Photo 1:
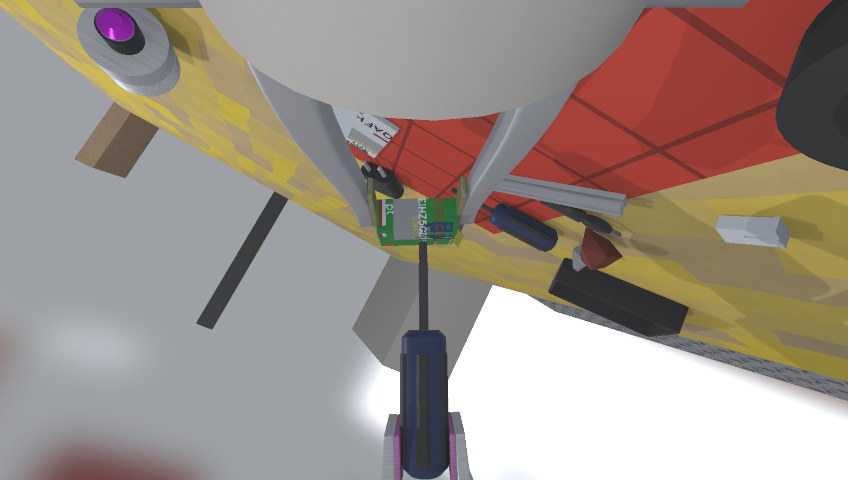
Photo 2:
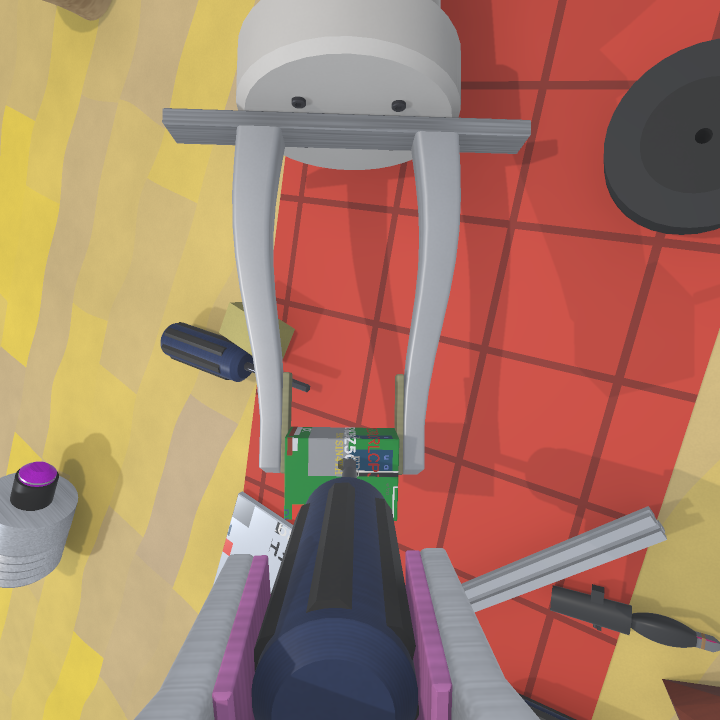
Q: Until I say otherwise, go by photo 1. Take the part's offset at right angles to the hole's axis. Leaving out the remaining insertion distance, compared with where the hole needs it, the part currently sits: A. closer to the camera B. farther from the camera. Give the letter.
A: A
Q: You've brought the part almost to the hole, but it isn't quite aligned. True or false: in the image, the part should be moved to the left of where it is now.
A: True
